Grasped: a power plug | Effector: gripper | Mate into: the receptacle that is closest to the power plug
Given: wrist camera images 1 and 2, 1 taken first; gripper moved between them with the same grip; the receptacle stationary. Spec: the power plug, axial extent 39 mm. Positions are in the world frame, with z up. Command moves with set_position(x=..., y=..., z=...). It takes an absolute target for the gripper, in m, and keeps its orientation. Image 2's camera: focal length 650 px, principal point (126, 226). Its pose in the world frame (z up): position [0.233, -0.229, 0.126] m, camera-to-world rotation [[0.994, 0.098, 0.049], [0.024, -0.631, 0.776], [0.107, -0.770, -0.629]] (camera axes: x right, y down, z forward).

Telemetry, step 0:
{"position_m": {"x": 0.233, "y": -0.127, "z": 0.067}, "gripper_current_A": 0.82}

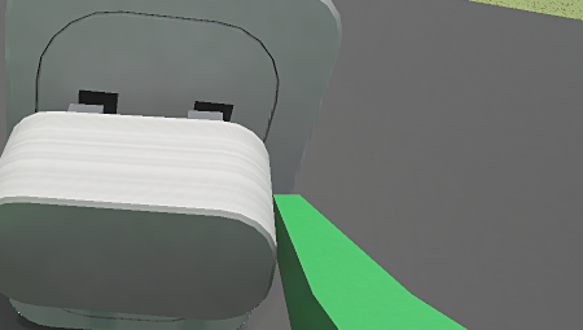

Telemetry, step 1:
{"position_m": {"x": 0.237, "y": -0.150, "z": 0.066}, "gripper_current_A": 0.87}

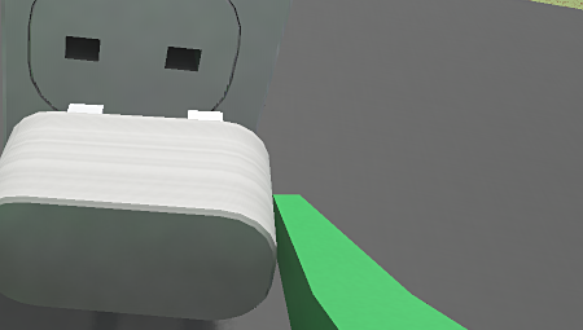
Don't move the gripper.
set_position(x=0.237, y=-0.150, z=0.066)
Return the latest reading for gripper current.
0.87 A
